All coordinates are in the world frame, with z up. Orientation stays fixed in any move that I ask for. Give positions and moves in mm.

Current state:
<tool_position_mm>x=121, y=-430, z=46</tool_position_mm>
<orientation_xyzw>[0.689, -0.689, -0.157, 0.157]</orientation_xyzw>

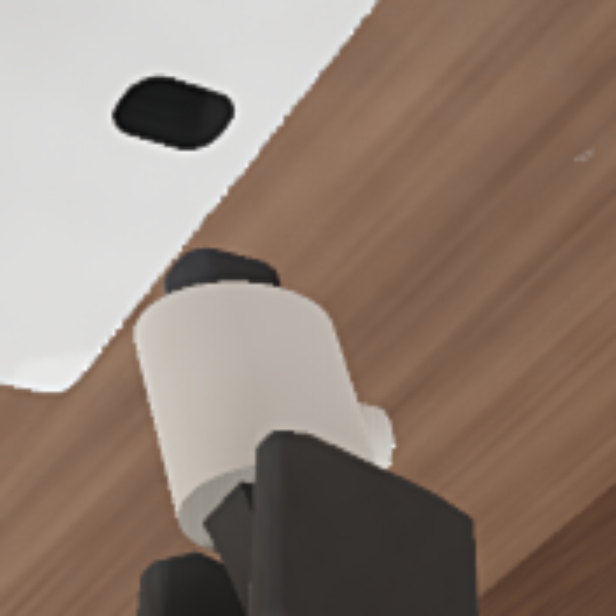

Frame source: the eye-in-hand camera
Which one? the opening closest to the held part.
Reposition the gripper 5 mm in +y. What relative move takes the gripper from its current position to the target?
x=0, y=5, z=0
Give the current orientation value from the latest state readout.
[0.689, -0.689, -0.157, 0.157]
